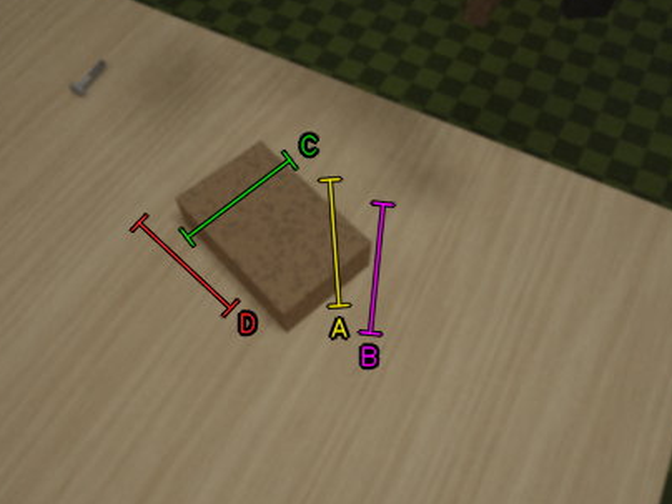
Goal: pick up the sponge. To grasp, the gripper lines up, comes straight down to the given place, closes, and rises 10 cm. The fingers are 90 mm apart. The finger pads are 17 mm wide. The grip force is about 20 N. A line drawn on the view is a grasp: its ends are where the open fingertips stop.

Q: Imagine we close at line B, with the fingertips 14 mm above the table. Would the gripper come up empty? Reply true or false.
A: true
